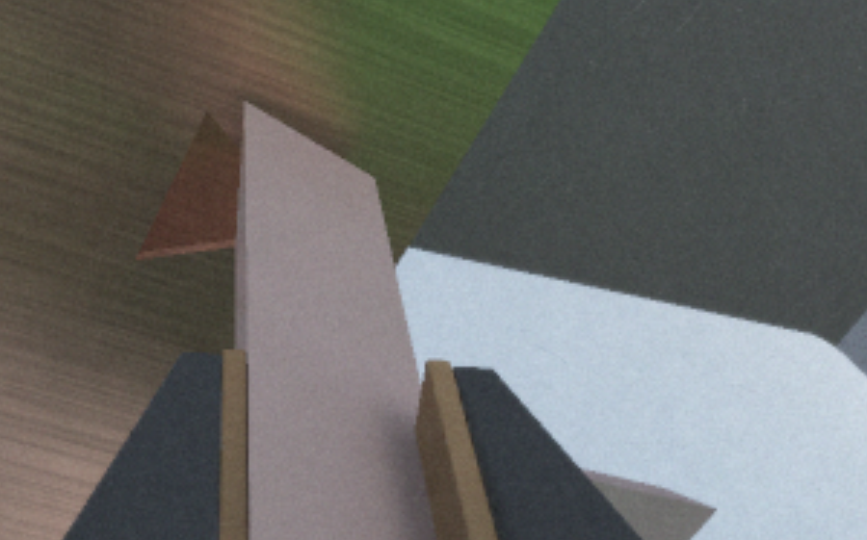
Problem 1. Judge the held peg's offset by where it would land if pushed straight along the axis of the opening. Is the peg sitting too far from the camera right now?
No

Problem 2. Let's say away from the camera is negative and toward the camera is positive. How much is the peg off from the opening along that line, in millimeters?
+4.1 mm

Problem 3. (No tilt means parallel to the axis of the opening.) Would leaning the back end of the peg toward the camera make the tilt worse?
Yes

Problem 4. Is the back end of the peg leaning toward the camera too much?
Yes

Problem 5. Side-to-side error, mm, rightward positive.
8.5 mm

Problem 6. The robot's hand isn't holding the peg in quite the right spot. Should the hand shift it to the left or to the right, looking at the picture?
It should shift it to the left.

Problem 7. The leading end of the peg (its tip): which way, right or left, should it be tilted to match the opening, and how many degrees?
Left, 5.7°

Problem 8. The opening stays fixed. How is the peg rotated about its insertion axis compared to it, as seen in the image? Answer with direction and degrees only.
counterclockwise 21.5 degrees

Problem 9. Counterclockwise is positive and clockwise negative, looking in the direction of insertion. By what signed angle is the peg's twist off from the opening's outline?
+21.5°
